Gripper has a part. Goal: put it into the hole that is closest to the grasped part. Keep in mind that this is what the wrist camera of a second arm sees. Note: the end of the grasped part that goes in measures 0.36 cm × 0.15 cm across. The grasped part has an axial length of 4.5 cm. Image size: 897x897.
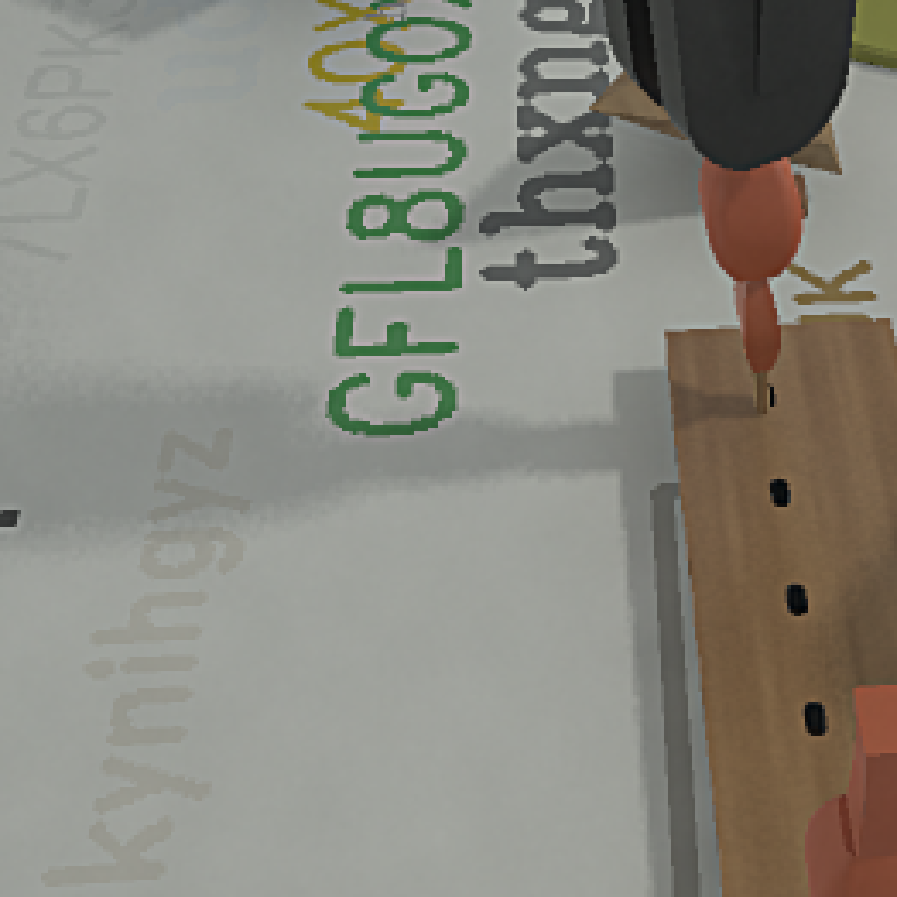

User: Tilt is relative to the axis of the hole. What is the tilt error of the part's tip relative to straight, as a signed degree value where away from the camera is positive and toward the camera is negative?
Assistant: -4°
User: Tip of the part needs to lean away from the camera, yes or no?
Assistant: Yes
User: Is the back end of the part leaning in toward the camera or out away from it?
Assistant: away
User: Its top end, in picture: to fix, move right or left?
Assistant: right
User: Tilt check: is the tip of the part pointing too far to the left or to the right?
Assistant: right
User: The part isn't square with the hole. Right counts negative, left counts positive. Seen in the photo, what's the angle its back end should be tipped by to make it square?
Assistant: -3°
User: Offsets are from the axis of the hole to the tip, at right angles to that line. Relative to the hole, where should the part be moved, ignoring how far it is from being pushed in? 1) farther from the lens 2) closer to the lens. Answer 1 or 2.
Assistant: 1
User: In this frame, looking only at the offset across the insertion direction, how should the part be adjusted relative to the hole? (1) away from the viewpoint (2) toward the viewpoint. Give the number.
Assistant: 1
